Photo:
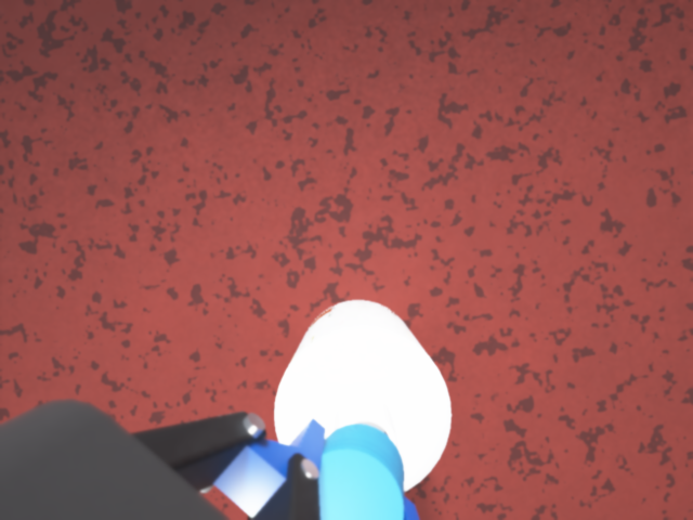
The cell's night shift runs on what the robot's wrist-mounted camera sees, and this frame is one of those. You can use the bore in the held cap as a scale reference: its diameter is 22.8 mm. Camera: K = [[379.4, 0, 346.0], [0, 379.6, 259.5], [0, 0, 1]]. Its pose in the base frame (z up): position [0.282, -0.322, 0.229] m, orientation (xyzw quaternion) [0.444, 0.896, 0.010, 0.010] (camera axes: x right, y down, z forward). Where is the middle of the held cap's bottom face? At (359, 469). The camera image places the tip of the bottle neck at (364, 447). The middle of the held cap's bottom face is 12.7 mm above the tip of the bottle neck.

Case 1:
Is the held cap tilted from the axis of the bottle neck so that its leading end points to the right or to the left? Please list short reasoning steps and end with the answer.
Leading end at (359, 469)
10 mm back along its center line: (354, 486)
If it were straight, that would be at (360, 490)
The difference has a component of 5.6 px to the left
At about 3.68 px/mm, that's 5.6 / 3.68 = 1.5 mm
Its back end leans asin(1.5 / 10) = 9° that way, so its leading end points to the right
Final answer: right

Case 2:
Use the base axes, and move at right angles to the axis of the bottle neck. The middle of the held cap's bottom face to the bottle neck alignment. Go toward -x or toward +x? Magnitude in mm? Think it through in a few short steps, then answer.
Move to the right ≈ 2.1 mm, along [-0.65, 0.76, 0.00]
Move further from the camera ≈ 0.2 mm, along [0.76, 0.65, 0.00]
x: 2.1 × -0.65 + 0.2 × 0.76 = -1.2 mm
Final answer: 1.2 mm -x

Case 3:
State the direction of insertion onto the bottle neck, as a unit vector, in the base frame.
[0.00, 0.00, -1.00]

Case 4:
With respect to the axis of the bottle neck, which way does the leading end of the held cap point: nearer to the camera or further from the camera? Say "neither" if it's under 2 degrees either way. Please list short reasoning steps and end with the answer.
Leading end at (359, 469)
10 mm back along its center line: (354, 486)
If it were straight, that would be at (360, 490)
The difference has a component of 4.5 px nearer to the camera
At about 3.62 px/mm, that's 4.5 / 3.62 = 1.2 mm
Its back end leans asin(1.2 / 10) = 7° that way, so its leading end points further from the camera
Final answer: further

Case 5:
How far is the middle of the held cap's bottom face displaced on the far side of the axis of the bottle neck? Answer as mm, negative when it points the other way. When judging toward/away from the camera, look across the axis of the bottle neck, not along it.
-0.2

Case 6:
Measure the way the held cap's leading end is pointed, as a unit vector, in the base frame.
[-0.01, 0.20, -0.98]

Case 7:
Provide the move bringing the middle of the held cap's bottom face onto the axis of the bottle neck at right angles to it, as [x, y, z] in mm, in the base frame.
[-1.2, 1.7, 0.0]

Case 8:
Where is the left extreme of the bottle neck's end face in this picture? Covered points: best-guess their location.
(333, 449)

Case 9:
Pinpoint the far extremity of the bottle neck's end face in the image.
(366, 478)

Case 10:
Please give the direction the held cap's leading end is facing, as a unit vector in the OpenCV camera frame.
[0.17, 0.09, 0.98]

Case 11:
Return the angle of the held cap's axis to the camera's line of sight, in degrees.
25

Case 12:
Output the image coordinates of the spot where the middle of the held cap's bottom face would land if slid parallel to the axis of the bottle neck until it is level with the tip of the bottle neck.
(358, 447)

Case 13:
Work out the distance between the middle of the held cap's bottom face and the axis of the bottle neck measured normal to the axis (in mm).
2.1
